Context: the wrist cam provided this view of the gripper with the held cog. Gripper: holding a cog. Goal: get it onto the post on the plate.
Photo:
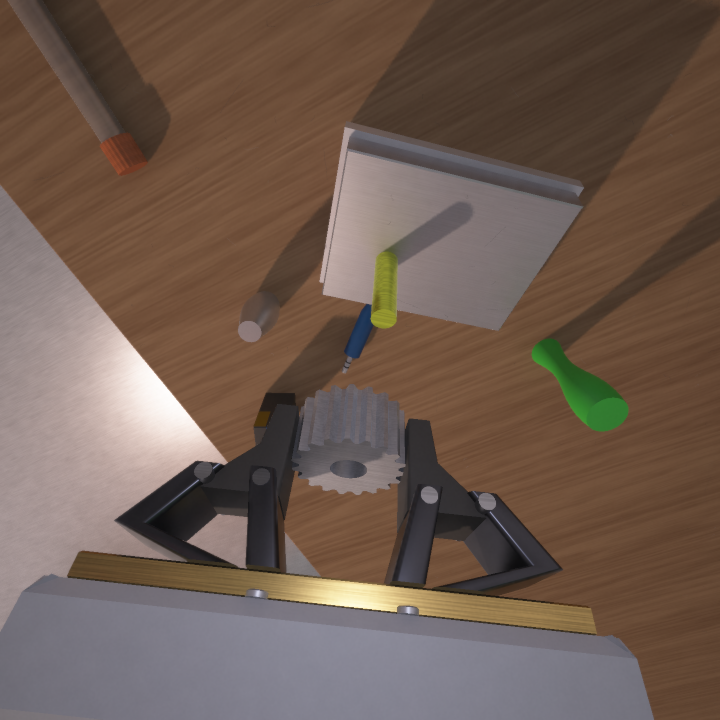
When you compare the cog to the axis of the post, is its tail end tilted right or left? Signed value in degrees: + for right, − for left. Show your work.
Leading end at [352, 417]
10 mm back along its center line: [350, 443]
If it were straight, that would be at [349, 444]
The difference has a component of 0.7 px right
At about 3.17 px/mm, that's 0.7 / 3.17 = 0.2 mm
Its tail end leans asin(0.2 / 10) = 1° that way, so its leading end points left
So: +1

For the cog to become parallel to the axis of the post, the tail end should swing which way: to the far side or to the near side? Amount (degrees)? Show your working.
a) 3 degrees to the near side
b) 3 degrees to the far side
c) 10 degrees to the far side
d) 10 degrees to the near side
If it were straight, the cog would be seen about 58° from end-on
It's seen about 55° from end-on
Its tail end leans 58 - 55 = 3° to the near side, so its leading end points to the far side
So: b

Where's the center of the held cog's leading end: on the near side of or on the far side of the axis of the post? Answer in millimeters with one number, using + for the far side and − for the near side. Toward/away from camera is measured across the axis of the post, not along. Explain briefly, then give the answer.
Leading end at [352, 417], post at [383, 319]
Gap along the axis ≈ 51.7 mm
Pushed straight on, it lands at [363, 311]
Its miss has a component of 6.5 px to the near side
Scale that way ≈ 1.75 px/mm
Offset = 6.5 / 1.75 = 3.7 mm
So: -3.7

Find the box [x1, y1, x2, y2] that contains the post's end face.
[370, 309, 396, 328]

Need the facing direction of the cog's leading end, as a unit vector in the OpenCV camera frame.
[0.05, -0.73, 0.68]

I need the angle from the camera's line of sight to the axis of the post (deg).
44 degrees

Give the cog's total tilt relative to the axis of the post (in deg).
3 degrees
